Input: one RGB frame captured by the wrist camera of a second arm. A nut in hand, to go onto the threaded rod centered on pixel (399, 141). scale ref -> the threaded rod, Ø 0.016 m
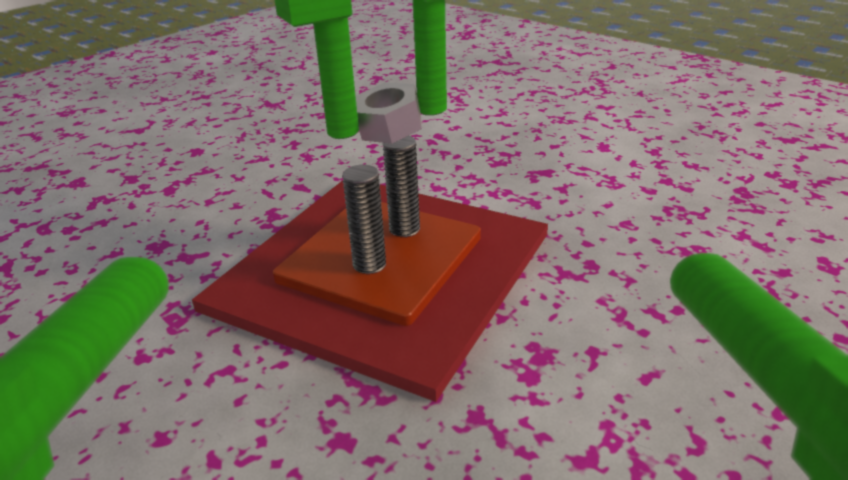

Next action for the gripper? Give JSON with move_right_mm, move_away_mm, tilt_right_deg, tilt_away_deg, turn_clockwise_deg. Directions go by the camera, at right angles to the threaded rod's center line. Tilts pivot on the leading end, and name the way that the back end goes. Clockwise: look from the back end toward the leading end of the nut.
{"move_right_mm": 2.9, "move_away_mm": 15.6, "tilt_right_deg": 9, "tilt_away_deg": 4, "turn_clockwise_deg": 0}
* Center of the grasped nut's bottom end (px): (391, 126)
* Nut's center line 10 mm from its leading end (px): (386, 105)
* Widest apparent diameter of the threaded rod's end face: 31 px
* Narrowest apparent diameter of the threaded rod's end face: 14 px
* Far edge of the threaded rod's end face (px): (398, 134)
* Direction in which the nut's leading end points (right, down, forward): [0.19, 0.76, 0.62]
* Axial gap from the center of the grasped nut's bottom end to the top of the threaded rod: 14.4 mm
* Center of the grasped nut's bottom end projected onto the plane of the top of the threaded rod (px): (393, 156)
